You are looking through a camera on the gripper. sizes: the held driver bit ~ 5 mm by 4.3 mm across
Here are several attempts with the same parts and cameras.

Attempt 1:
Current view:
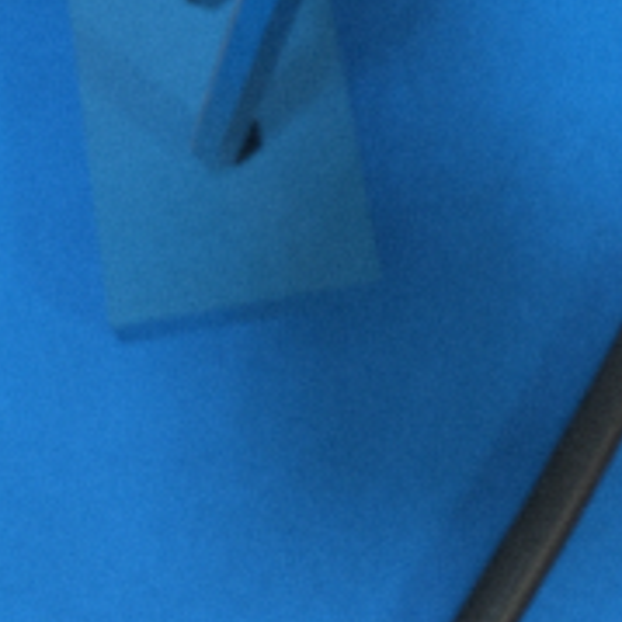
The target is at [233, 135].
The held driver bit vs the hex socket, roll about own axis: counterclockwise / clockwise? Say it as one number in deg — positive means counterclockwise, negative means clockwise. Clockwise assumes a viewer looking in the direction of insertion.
-16

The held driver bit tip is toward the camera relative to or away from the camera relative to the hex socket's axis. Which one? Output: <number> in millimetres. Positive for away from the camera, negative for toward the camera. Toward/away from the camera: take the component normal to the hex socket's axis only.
-1.3

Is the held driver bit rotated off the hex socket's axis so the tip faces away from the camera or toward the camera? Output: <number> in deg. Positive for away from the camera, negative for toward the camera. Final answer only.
0
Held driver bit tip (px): [214, 146]

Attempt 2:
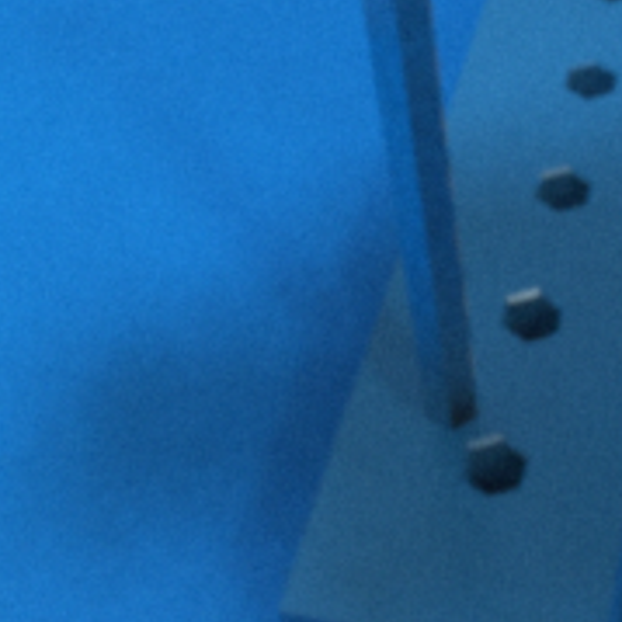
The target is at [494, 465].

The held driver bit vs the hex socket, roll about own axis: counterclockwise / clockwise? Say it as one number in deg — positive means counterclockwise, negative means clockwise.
+14

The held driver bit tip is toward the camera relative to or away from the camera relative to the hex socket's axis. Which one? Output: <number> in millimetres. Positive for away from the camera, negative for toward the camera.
+4.5

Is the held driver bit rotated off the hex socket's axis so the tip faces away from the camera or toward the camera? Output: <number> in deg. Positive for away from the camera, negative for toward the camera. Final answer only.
-1
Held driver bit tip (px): [452, 408]

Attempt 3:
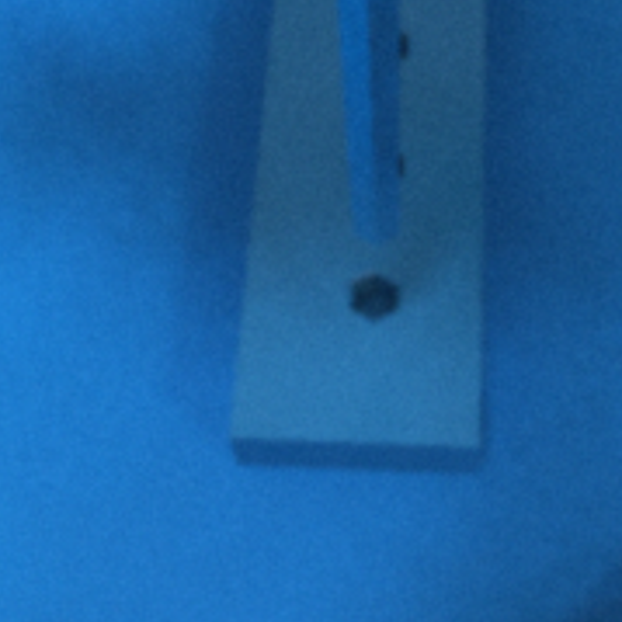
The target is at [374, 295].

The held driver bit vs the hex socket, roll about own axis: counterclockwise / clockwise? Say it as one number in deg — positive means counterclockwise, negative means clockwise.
+2

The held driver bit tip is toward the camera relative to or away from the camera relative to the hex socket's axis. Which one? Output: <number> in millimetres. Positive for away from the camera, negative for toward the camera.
-3.6

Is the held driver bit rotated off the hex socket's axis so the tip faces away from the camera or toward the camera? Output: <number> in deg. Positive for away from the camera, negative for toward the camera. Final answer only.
+3
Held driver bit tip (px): [377, 223]

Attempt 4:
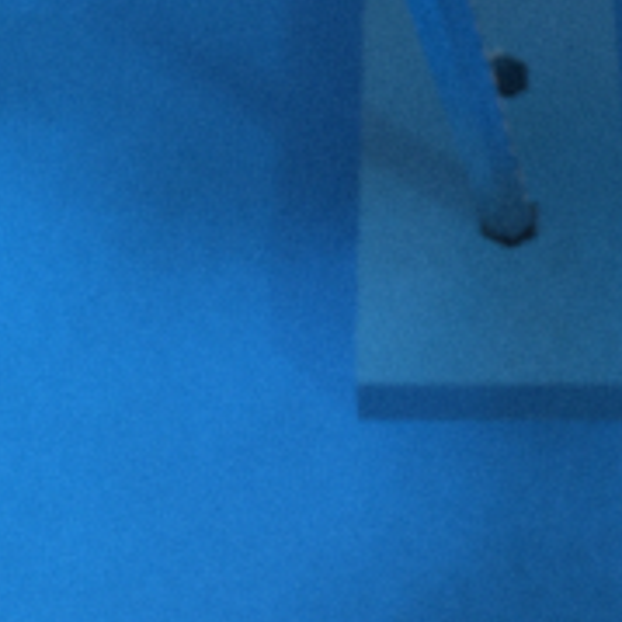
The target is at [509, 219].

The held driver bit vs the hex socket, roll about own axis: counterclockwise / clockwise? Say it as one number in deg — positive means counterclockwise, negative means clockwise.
+9

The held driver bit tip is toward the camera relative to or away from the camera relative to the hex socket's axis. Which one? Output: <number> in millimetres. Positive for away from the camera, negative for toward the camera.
-0.1

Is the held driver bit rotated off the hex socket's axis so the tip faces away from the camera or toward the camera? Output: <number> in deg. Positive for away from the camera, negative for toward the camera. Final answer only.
+5
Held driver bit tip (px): [508, 216]

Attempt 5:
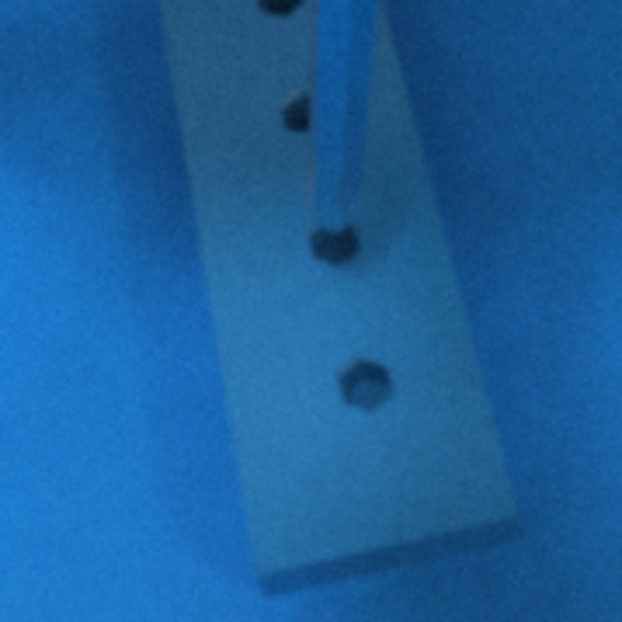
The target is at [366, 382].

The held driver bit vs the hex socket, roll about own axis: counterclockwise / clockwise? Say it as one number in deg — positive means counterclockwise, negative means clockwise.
0

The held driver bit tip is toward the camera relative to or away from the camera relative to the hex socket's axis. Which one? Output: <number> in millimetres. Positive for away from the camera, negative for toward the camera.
+10.0

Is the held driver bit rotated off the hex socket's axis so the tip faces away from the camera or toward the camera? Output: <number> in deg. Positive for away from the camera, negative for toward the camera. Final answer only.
+4
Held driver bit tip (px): [332, 209]

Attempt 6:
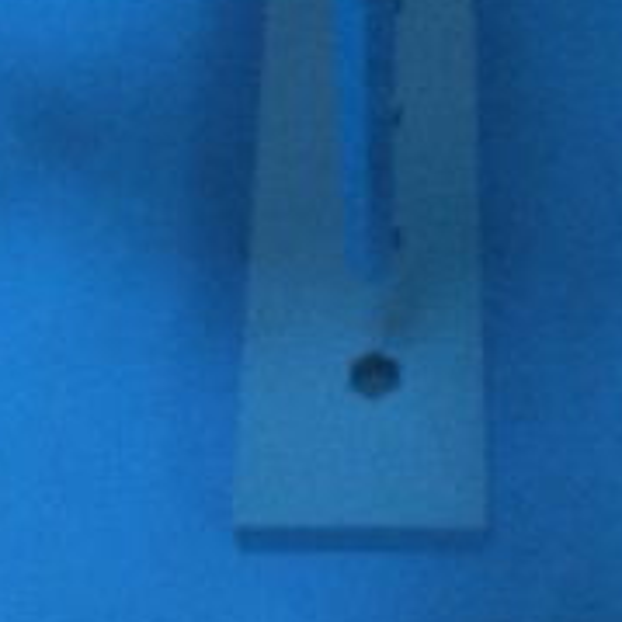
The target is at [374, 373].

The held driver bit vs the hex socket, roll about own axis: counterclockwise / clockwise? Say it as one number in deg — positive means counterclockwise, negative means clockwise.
0

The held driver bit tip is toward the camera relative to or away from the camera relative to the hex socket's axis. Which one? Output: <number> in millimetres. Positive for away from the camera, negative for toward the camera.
0.0

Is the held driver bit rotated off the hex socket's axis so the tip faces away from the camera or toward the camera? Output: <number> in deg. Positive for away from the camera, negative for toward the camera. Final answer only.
0
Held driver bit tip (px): [370, 262]

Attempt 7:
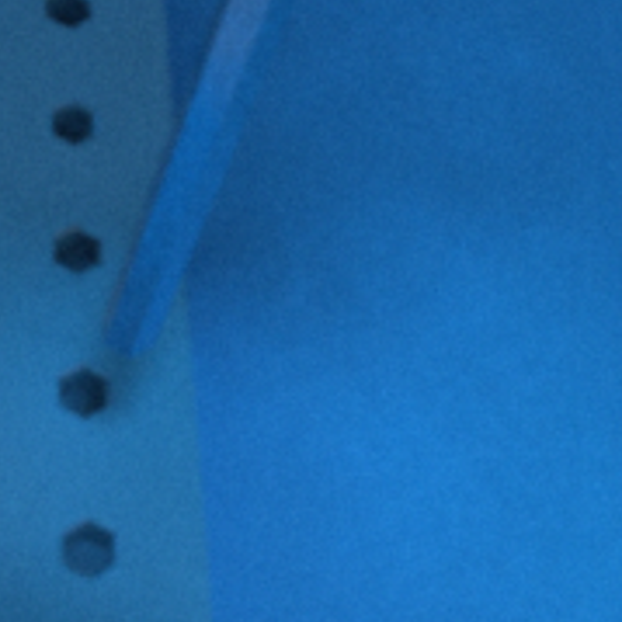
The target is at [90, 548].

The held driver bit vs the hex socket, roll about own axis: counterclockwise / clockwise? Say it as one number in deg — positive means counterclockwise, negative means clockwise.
-2

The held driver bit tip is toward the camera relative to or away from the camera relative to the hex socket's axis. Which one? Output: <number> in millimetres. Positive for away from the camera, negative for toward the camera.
+8.7

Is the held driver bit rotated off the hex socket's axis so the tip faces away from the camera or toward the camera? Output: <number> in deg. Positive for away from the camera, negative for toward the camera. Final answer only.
-8
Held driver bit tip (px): [127, 334]

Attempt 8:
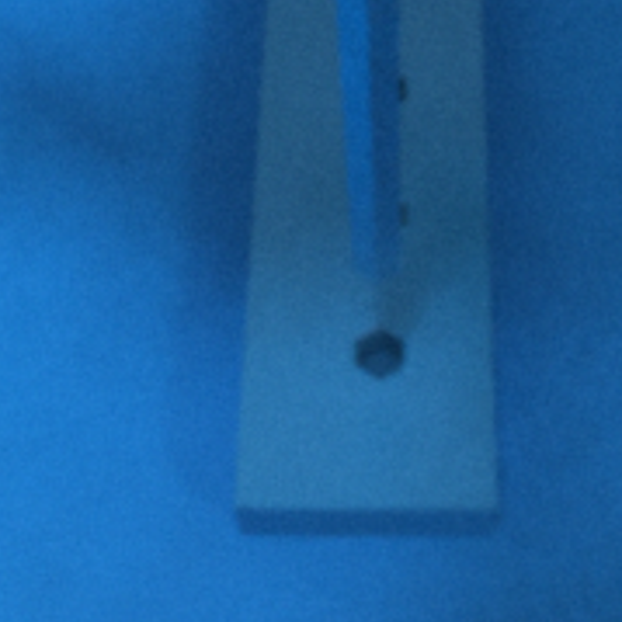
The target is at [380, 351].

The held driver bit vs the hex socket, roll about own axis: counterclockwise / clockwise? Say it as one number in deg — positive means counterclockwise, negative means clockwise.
0

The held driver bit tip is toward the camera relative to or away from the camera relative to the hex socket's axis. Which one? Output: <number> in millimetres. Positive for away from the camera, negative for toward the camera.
0.0

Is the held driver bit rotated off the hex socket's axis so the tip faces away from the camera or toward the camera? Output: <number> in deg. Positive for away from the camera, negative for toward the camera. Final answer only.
0
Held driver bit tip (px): [377, 261]
